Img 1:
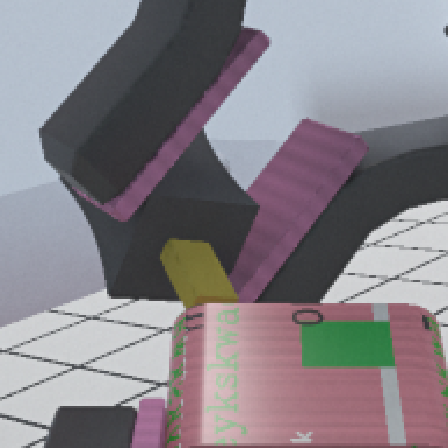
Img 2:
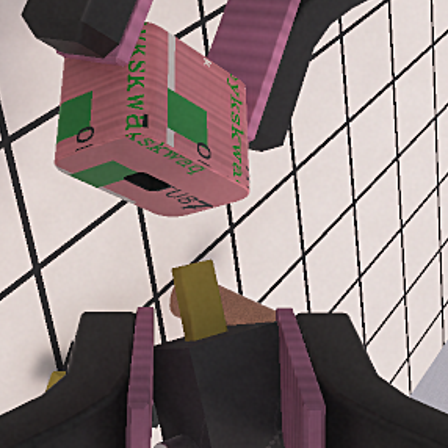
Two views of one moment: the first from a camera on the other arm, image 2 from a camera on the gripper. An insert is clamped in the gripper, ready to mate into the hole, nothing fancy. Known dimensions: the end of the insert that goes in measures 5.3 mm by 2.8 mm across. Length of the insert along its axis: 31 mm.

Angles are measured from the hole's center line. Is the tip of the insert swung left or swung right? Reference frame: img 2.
It's swung left.

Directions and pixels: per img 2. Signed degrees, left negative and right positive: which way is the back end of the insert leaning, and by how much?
+12°

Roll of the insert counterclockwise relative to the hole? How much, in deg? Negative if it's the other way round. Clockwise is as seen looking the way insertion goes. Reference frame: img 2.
23

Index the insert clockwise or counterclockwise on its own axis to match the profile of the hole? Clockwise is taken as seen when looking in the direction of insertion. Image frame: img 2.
clockwise

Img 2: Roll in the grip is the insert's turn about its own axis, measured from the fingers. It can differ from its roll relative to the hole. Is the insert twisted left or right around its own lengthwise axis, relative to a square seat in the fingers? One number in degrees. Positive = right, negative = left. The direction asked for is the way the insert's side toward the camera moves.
30

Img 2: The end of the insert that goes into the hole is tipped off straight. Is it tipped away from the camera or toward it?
toward

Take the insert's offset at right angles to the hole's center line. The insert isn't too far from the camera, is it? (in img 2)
Yes, it is.

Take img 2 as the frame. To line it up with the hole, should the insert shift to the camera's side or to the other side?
the camera's side

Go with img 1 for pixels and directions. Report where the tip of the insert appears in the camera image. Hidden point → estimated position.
(213, 307)

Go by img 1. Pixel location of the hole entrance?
(308, 373)

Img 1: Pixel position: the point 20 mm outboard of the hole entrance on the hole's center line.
(300, 231)

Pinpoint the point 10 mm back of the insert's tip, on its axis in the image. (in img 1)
(182, 245)

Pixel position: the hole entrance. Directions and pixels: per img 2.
(146, 182)

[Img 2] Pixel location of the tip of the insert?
(191, 263)

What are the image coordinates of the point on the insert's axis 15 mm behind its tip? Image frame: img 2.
(216, 386)

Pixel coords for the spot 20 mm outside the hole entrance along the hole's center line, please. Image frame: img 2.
(142, 345)

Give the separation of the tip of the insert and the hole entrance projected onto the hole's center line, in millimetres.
8.3

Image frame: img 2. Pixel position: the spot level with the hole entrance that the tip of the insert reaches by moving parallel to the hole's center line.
(191, 202)

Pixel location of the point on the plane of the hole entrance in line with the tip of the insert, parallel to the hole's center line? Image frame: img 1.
(212, 371)

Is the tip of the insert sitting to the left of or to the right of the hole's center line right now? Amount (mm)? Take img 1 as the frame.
9.3 mm left
